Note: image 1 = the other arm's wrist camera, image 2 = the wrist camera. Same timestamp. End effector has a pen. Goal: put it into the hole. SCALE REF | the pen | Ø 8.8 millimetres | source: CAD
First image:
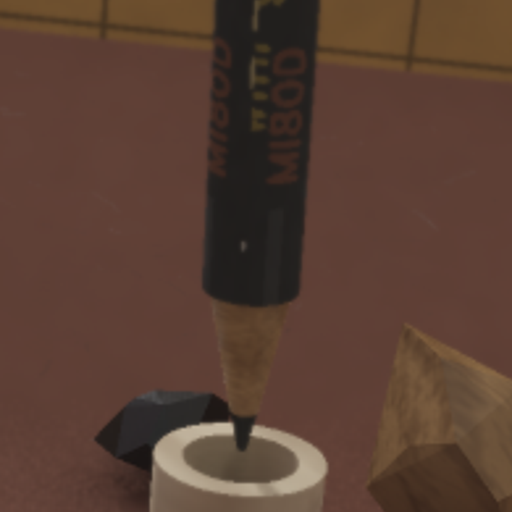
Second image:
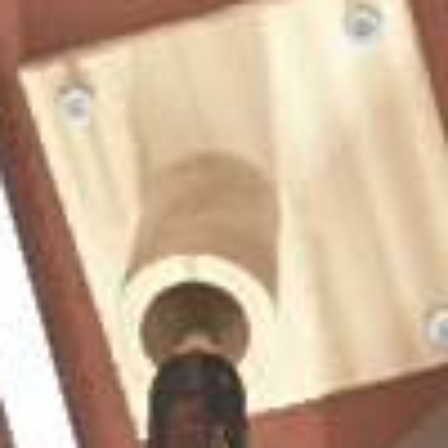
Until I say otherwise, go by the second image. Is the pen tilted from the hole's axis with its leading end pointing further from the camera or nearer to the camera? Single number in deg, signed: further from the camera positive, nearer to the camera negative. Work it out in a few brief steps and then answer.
If it were straight, the pen would be seen about 22° from end-on
It's seen about 21° from end-on
Its back end leans 22 - 21 = 1° nearer to the camera, so its leading end points further from the camera
Answer: 1
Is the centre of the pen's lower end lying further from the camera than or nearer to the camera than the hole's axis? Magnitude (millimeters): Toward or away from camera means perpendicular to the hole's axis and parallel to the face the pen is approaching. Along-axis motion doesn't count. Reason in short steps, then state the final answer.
The second image: leading end at (197, 331), hole at (194, 332)
The first image: leading end at (241, 449), hole at (241, 458)
Let g be the gap along the axis, d the offset away from the second image's camera, and s the offset to the right in the second image
s ≈ 0.2 mm
In the second image it looks -0.2 mm out along the axis: 0.38 g + 0.92 d = -0.2
In the first image it looks 0.8 mm out along the axis: 0.91 g + 0.4 d - 0.1 s = 0.8
Solving: g = 1.2 mm, d = -0.7 mm
Answer: nearer, 0.7 mm
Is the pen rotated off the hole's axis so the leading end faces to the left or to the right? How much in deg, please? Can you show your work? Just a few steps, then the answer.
Leading end at (197, 331)
20 mm back along its center line: (197, 412)
If it were straight, that would be at (185, 417)
The difference has a component of 11.2 px to the right
At about 11.39 px/mm, that's 11.2 / 11.39 = 1.0 mm
Its back end leans asin(1.0 / 20) = 3° that way, so its leading end points to the left
Answer: left, 3°
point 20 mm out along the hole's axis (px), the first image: (261, 257)
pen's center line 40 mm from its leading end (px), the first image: (266, 23)
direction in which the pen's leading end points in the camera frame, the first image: [-0.11, 0.90, 0.43]
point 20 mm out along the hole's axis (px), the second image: (182, 418)
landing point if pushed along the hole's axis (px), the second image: (197, 326)
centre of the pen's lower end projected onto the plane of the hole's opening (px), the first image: (240, 461)
